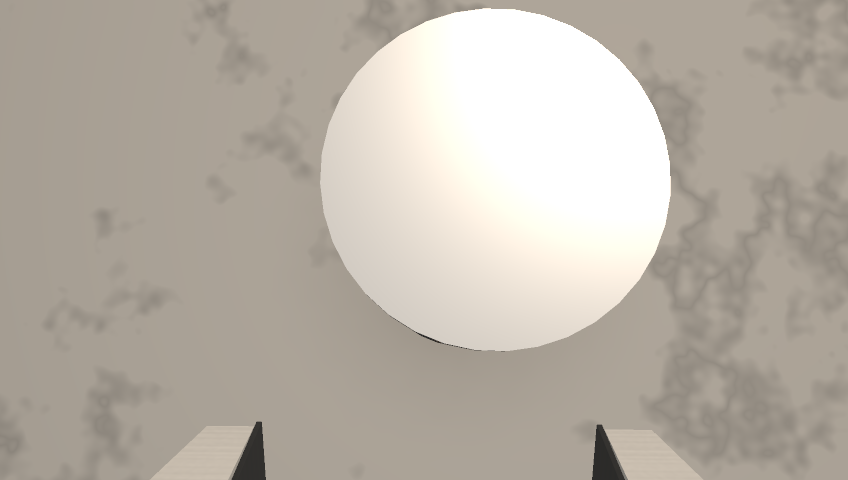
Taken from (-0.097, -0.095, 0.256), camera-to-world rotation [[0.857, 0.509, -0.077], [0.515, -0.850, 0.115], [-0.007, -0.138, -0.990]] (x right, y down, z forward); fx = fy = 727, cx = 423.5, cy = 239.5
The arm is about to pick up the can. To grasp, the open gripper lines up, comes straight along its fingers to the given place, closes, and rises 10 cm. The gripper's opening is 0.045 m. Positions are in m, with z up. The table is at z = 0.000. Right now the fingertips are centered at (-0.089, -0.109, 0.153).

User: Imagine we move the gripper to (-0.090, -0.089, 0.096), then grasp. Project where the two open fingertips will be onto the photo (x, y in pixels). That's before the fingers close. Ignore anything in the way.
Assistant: (366, 329) and (573, 330)

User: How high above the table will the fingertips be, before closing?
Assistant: 0.096 m

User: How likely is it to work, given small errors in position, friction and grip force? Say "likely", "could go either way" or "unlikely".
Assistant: unlikely

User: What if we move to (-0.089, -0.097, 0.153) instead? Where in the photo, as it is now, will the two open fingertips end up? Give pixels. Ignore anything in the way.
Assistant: (310, 379) and (635, 382)

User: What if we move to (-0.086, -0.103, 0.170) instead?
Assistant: (277, 449) and (671, 453)
